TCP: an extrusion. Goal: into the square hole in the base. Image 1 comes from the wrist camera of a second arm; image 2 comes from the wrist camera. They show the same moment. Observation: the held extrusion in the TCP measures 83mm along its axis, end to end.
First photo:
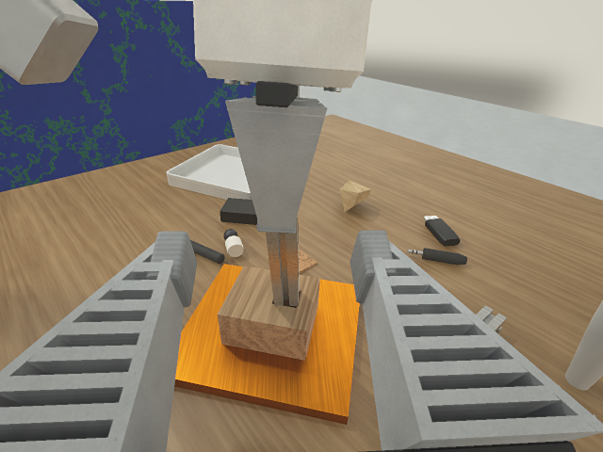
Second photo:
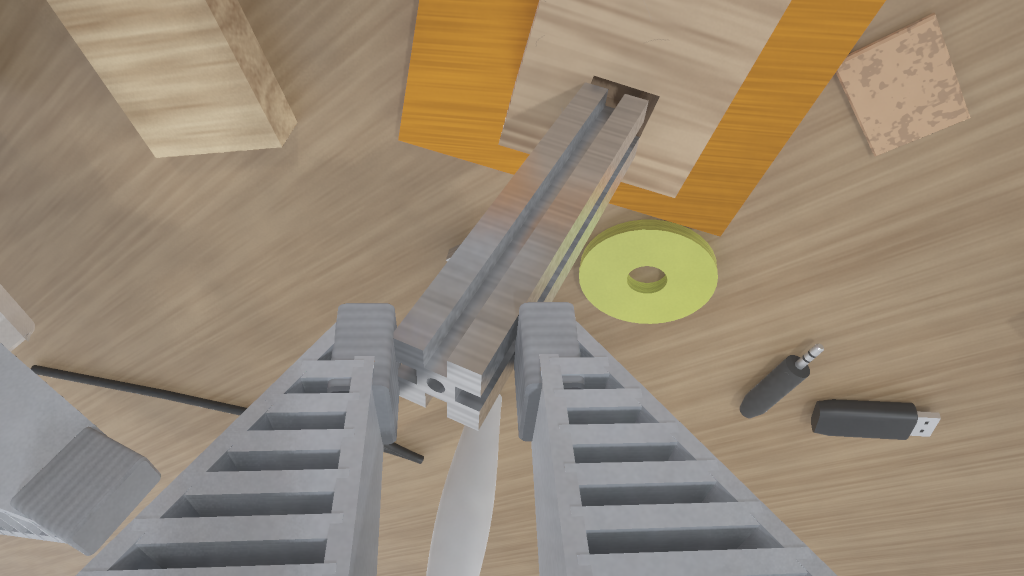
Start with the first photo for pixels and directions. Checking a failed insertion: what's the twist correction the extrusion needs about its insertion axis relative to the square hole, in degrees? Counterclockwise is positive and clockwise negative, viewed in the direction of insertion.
-11°

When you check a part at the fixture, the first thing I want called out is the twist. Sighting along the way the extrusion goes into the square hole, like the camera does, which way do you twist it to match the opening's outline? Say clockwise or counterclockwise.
clockwise

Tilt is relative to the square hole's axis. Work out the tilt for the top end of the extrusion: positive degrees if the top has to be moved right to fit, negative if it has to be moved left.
+2°

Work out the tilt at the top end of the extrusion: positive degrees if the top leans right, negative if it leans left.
-2°

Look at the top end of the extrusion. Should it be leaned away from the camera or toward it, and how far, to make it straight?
Away from the camera, 16 degrees

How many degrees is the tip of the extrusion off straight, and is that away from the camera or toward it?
16°, away from the camera
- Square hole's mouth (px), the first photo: (286, 297)
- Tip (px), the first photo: (286, 295)
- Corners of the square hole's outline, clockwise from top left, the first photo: (278, 286), (301, 290), (296, 307), (271, 303)
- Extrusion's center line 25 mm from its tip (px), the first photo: (285, 273)
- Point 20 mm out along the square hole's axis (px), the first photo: (287, 273)
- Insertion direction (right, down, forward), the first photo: [-0.03, 0.84, 0.54]
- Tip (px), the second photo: (610, 120)
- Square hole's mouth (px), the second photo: (614, 114)
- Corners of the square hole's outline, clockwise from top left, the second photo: (593, 75), (660, 96), (633, 150), (571, 131)
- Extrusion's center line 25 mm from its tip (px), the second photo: (572, 178)
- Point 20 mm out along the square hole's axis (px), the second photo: (610, 167)
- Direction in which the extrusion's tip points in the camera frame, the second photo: [0.42, -0.65, 0.63]
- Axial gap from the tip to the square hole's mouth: 2.4 mm
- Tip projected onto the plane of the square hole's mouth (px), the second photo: (611, 114)
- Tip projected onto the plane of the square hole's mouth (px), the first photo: (286, 297)
